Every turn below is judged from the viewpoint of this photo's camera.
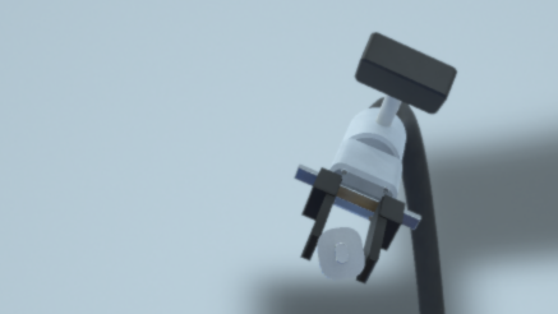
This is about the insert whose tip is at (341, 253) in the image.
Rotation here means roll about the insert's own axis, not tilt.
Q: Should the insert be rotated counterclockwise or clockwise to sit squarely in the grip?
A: Clockwise
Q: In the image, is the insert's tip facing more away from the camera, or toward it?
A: Toward
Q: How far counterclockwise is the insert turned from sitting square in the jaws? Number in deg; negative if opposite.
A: 31
